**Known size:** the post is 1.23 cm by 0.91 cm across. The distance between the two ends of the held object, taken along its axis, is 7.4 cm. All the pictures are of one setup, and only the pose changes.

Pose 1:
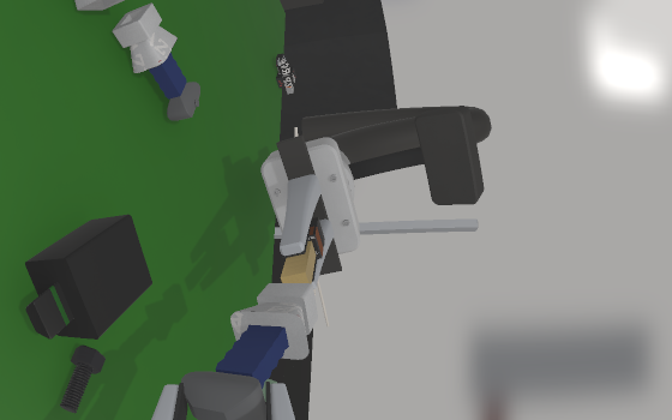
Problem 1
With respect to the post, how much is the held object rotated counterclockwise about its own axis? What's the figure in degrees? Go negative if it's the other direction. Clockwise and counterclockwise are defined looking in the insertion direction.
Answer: -6
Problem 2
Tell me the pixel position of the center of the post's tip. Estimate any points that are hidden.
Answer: [295, 283]
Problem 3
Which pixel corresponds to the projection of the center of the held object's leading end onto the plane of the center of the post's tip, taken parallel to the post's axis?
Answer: [296, 286]

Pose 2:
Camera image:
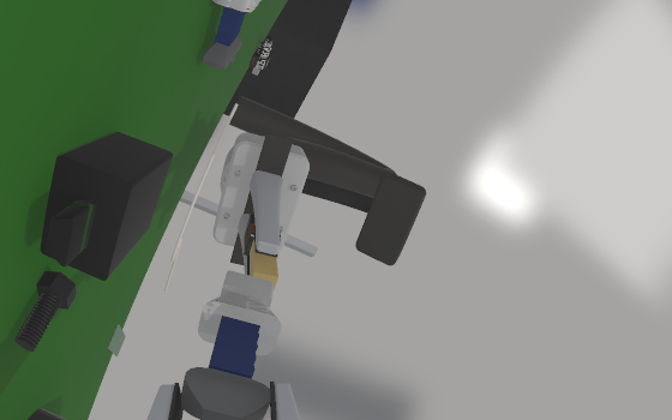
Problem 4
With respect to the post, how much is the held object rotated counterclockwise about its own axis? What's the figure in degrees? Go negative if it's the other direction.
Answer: 0
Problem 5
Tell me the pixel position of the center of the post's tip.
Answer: [263, 282]
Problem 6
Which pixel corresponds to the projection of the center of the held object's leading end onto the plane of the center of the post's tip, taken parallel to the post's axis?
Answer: [246, 275]

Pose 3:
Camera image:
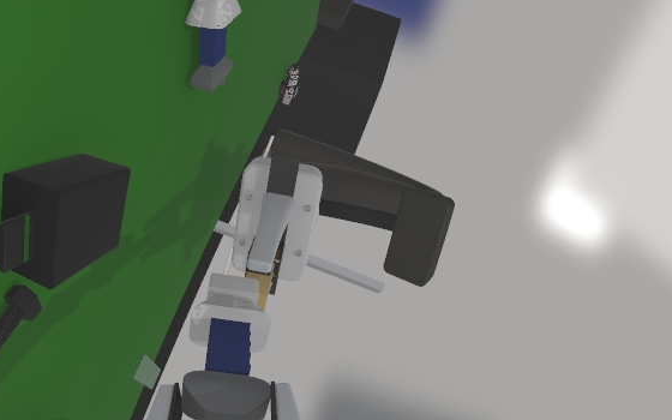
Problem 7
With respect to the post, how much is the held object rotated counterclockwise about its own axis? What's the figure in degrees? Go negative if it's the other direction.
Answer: -2
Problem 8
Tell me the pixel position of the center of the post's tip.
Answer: [252, 301]
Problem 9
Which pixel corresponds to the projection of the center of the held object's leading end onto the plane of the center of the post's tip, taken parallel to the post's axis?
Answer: [232, 290]

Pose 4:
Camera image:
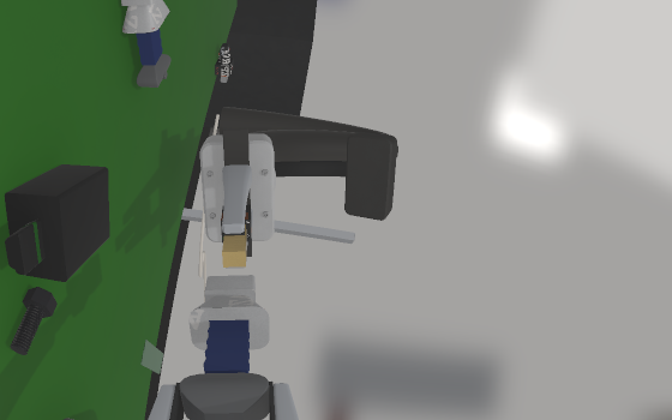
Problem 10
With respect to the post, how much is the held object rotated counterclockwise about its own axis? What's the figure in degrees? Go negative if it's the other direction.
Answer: 0
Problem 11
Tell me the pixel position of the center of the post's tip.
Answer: [234, 259]
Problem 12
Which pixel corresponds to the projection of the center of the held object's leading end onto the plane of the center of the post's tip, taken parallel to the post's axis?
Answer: [234, 259]

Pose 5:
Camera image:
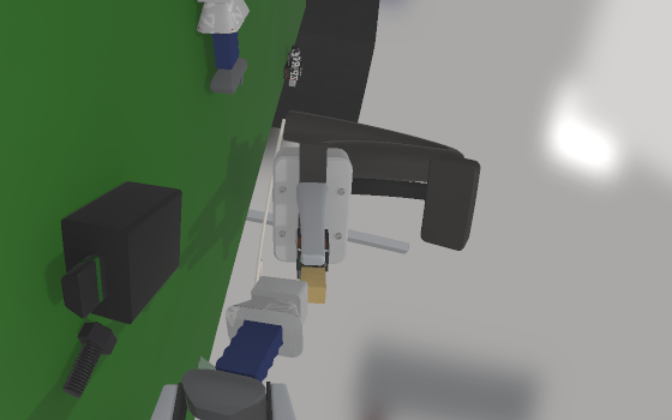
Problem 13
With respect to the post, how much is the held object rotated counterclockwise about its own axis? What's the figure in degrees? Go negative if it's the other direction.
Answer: 3
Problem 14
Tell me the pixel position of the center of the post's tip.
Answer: [312, 295]
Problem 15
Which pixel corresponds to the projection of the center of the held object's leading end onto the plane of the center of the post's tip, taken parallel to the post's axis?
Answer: [286, 282]

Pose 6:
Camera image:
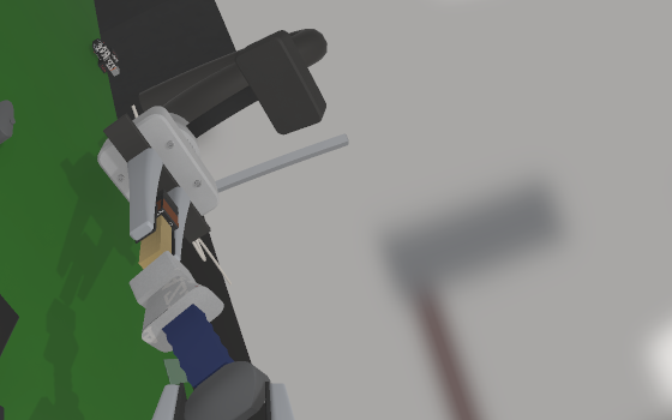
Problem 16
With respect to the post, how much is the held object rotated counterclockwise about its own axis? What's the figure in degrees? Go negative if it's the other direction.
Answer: 1
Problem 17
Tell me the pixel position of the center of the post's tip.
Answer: [155, 263]
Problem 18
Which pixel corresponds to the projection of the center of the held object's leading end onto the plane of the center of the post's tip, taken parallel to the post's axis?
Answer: [159, 260]

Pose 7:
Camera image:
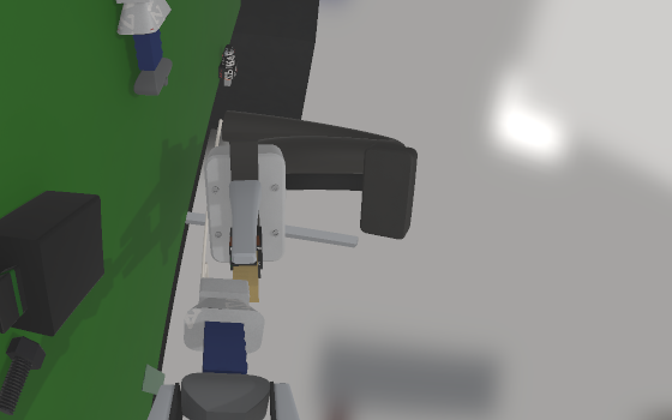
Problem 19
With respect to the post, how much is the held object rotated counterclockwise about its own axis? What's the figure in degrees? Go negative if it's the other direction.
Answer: -8
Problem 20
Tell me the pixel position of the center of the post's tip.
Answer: [245, 294]
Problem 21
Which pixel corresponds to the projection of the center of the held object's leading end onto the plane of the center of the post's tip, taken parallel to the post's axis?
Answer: [223, 292]

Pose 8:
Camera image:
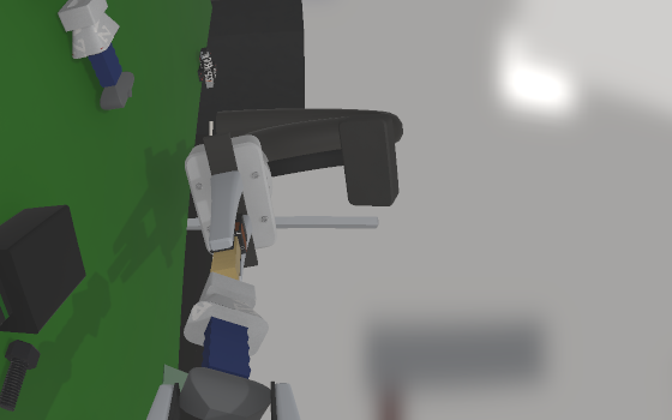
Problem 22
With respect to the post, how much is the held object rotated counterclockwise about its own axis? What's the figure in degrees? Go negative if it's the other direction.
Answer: -34
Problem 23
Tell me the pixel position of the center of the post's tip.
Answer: [224, 277]
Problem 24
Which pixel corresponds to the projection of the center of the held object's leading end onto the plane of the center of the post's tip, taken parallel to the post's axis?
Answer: [227, 279]
